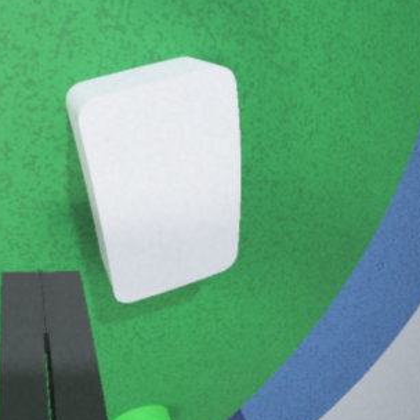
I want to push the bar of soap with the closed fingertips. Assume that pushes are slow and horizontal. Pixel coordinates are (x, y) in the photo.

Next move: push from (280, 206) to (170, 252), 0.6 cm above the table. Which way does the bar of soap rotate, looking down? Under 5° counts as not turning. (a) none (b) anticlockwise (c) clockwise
c
